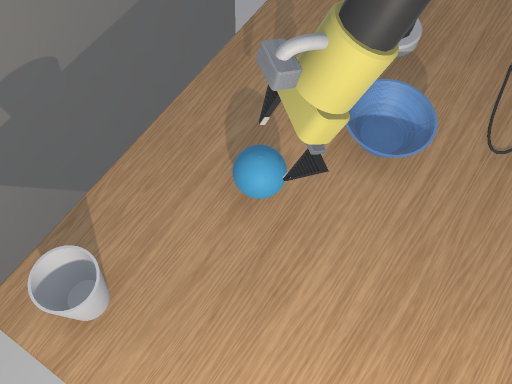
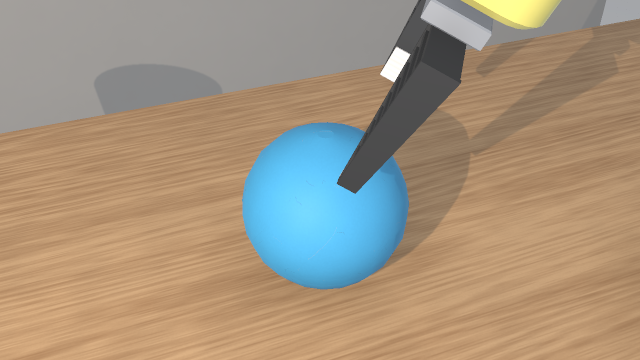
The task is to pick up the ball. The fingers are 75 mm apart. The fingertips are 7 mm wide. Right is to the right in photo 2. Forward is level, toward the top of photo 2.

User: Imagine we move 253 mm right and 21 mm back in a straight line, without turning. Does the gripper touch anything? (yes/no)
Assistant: no
